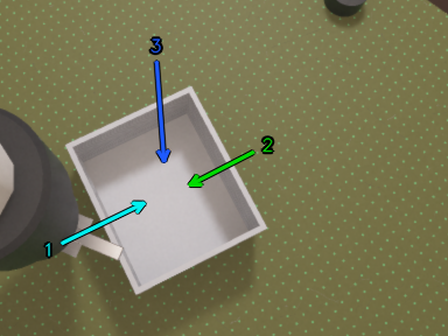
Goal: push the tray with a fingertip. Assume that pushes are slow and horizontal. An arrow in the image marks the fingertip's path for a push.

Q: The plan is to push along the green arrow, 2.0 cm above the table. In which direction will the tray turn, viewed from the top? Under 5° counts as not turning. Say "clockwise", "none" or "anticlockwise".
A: none
